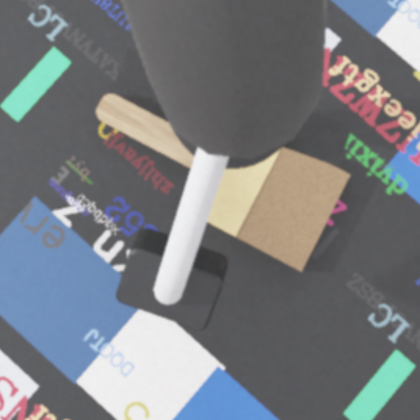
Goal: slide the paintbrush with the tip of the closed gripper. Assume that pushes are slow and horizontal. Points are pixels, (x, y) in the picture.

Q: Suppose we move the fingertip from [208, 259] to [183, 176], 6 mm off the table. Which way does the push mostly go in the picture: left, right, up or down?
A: up

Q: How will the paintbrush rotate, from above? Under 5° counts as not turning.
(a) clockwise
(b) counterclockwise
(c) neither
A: a
